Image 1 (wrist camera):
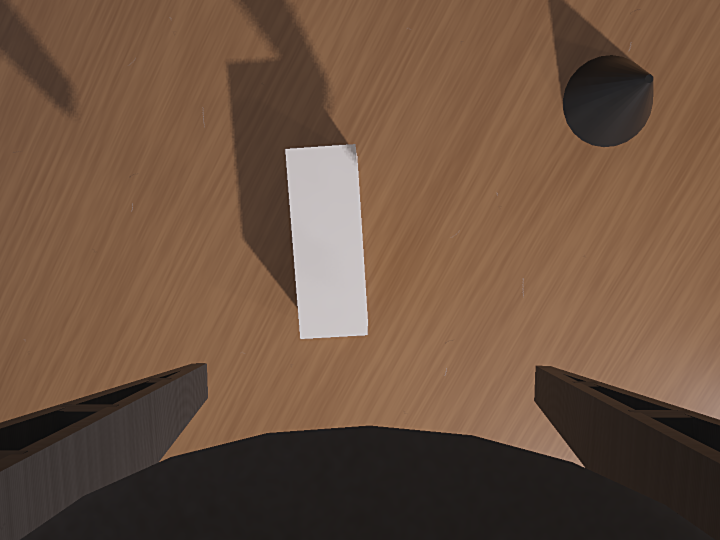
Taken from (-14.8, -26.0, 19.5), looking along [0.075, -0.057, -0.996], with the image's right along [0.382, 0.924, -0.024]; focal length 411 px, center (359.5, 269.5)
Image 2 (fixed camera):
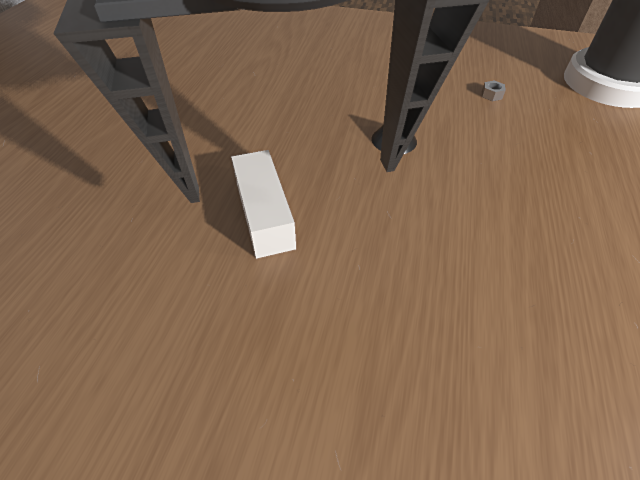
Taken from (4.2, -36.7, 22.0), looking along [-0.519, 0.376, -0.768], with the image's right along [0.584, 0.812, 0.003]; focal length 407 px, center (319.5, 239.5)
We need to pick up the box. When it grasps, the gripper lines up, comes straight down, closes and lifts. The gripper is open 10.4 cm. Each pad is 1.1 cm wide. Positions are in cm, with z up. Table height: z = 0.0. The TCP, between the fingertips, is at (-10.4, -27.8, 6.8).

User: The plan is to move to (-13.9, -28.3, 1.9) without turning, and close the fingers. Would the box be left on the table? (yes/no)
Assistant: no

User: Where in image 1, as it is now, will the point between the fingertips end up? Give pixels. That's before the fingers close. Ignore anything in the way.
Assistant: (328, 272)

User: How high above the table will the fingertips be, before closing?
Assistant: 1.9 cm

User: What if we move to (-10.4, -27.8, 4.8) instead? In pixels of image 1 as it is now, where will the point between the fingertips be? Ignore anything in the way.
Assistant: (369, 362)

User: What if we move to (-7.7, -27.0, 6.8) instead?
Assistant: (424, 448)
